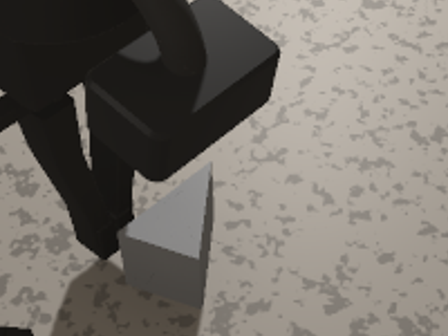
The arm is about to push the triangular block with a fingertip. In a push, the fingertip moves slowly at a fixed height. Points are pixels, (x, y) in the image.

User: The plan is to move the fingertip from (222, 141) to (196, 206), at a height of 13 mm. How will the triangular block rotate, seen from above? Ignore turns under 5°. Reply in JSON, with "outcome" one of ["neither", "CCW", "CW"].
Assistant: {"outcome": "CW"}
